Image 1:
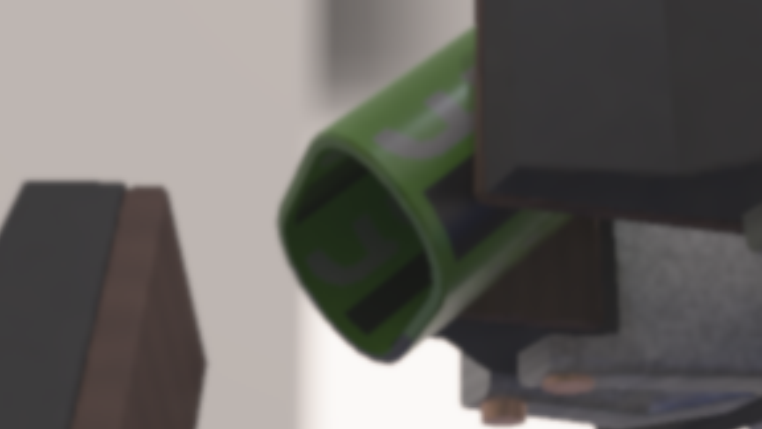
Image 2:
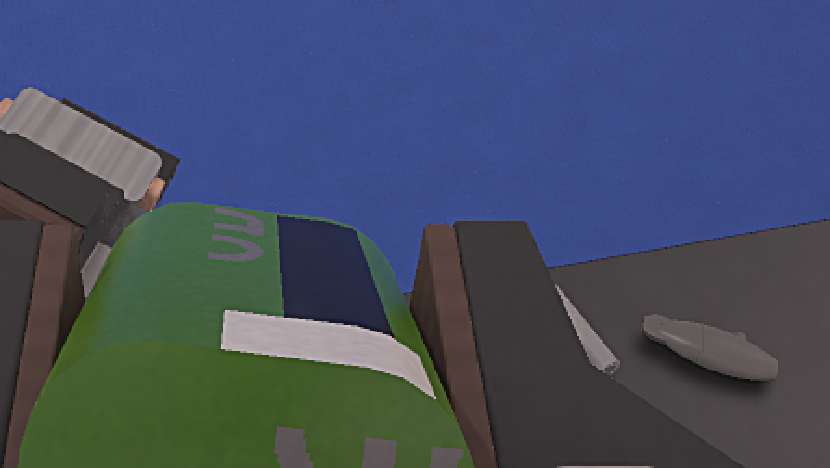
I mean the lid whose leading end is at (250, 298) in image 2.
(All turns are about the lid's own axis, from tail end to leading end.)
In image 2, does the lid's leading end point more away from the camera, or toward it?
away
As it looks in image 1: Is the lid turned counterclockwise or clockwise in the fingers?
counterclockwise
